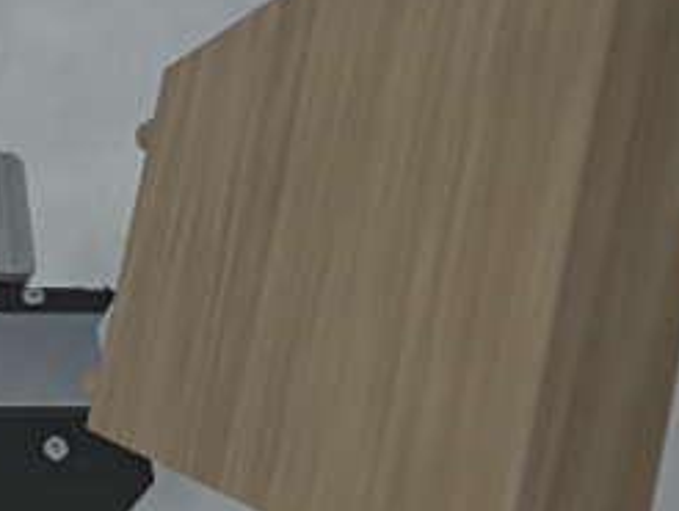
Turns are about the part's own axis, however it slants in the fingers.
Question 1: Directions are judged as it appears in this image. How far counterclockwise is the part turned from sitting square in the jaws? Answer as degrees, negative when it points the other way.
-14

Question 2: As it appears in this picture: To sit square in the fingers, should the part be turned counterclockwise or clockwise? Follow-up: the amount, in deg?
14° counterclockwise

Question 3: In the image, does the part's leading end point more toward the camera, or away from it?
away
